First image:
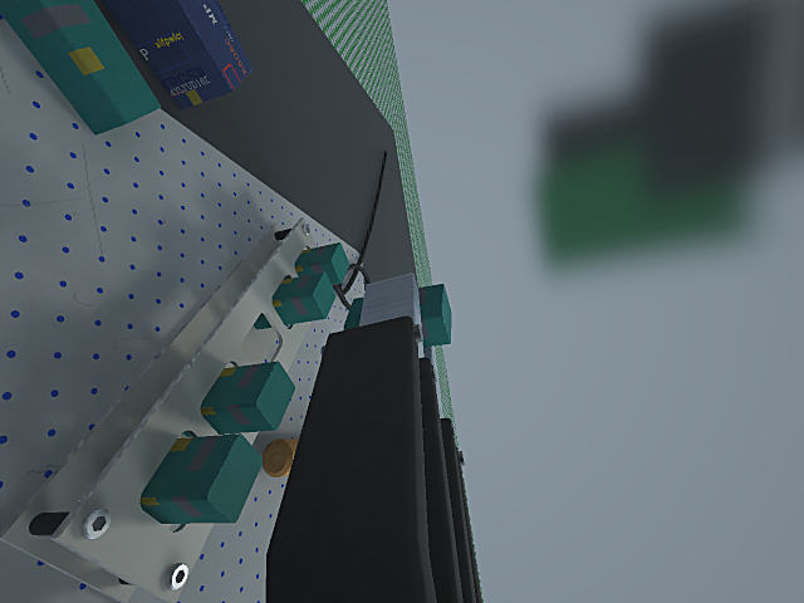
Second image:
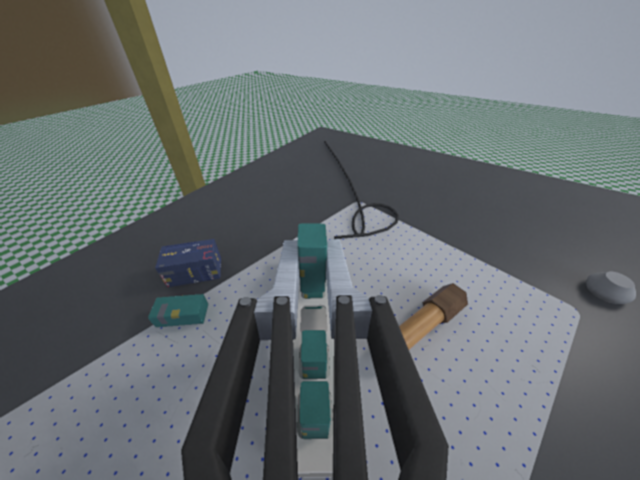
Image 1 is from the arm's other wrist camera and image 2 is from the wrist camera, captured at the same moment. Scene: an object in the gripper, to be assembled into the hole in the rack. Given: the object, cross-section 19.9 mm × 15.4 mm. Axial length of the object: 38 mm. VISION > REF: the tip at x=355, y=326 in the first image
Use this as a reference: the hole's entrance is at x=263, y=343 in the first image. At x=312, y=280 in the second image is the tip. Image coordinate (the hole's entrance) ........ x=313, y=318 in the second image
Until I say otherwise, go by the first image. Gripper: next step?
It's lined up and straight, so push it straight in.
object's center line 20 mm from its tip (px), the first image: x=402, y=319
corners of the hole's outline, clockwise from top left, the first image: x=264, y=308, x=284, y=341, x=263, y=380, x=238, y=346
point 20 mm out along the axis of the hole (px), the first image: x=305, y=337
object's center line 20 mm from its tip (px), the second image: x=312, y=257
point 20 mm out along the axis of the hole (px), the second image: x=313, y=302
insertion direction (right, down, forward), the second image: [0.01, 0.73, 0.68]
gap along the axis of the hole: 42.2 mm
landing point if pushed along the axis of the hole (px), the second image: x=313, y=316
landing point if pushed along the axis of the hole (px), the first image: x=265, y=340
